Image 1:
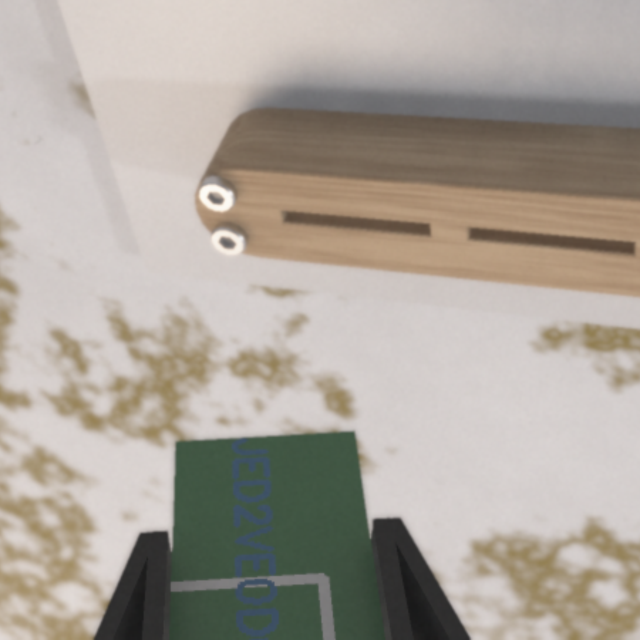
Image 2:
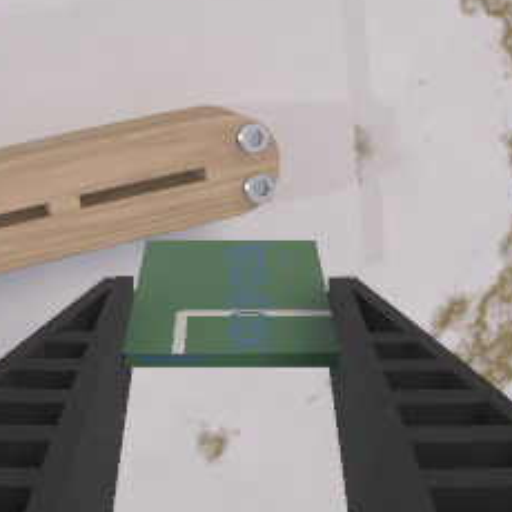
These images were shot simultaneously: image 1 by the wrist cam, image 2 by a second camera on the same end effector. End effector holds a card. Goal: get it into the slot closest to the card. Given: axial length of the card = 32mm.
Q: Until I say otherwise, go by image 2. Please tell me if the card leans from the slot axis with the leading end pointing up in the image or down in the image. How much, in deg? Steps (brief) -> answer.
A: Leading end at [231, 246]
30 mm back along its center line: [230, 351]
If it were straight, that would be at [323, 316]
The difference has a component of 30.3 px down in the image
At about 8.26 px/mm, that's 30.3 / 8.26 = 3.7 mm
Its tail end leans asin(3.7 / 30) = 7° that way, so its leading end points up in the image
Final answer: up, 7 degrees

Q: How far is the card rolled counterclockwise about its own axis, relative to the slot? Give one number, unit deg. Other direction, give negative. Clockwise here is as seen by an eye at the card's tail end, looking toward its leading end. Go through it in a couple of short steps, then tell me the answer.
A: Across its leading end, its midline runs from [146, 246] to [315, 247]
Matched to the slot, that would run from [147, 255] to [315, 238]
So it's rolled about 7° clockwise
Final answer: -7
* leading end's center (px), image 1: [265, 439]
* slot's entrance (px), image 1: [354, 223]
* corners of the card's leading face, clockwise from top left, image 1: [174, 439], [355, 429], [355, 440], [176, 450]
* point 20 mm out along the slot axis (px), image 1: [320, 315]
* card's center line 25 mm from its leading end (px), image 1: [274, 603]
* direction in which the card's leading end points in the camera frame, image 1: [-0.04, -0.60, 0.80]
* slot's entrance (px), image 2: [144, 187]
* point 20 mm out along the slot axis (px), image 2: [175, 212]
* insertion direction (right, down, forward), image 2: [-0.34, -0.35, 0.87]
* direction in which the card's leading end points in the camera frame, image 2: [0.01, -0.48, 0.88]
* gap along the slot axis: 43.1 mm
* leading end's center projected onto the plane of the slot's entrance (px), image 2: [150, 186]
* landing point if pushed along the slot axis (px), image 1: [347, 223]

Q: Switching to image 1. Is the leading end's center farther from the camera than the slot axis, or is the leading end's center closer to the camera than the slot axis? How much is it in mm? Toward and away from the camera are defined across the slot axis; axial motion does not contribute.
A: farther, 0.4 mm

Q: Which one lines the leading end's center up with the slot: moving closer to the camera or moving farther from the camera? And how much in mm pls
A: closer, 0.4 mm
